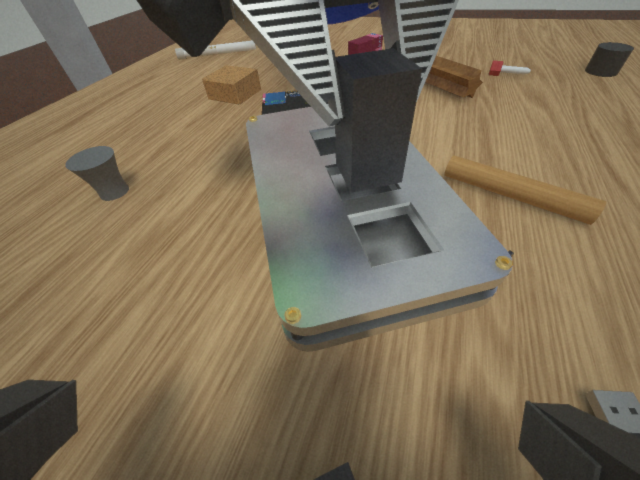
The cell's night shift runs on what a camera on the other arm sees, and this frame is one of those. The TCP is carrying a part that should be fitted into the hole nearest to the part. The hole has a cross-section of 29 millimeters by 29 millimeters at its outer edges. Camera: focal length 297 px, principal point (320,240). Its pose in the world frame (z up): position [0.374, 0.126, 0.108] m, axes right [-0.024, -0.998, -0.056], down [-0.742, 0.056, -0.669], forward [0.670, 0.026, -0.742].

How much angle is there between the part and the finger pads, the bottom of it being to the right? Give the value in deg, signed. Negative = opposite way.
0

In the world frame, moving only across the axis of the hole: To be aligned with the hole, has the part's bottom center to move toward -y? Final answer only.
No

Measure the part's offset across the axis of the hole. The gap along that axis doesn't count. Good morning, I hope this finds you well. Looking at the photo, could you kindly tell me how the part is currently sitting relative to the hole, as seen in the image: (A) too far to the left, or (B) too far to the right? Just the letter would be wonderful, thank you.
B

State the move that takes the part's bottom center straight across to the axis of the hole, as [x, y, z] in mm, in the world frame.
[3.6, 2.5, 0.0]

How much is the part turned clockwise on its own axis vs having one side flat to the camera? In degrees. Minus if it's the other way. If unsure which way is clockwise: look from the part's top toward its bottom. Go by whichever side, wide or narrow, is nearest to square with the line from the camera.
-22

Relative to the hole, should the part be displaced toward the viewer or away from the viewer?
Away from the viewer

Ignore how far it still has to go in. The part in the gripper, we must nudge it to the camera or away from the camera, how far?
Away from the camera, 3 mm.

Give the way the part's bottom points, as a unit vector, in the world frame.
[0.00, 0.00, -1.00]

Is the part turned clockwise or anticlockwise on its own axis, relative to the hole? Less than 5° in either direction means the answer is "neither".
neither

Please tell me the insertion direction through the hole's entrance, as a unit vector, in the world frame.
[0.00, 0.00, -1.00]

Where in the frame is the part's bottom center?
(367,172)

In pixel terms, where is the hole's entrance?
(361,176)

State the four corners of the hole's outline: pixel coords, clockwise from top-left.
(327,166), (377,157), (398,187), (342,199)

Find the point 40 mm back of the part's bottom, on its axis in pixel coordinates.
(373,88)

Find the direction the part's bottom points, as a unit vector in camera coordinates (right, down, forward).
[0.06, 0.67, 0.74]

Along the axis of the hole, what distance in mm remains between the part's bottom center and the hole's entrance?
5 mm

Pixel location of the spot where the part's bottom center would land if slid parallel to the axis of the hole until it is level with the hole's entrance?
(366,180)
